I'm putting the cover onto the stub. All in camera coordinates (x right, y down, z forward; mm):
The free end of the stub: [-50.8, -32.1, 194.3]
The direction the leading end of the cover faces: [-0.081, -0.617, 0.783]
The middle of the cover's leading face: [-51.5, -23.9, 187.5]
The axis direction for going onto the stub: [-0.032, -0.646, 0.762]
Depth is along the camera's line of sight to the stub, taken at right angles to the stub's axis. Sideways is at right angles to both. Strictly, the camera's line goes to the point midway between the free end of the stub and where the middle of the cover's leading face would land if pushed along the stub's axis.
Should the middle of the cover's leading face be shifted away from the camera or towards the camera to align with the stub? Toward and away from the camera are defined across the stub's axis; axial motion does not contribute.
towards
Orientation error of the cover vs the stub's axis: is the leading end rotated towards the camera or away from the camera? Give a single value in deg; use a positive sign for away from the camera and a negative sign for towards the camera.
3
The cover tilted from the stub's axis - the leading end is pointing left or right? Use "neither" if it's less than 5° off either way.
neither
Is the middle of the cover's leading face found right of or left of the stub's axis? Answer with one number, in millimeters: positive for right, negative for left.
-0.2
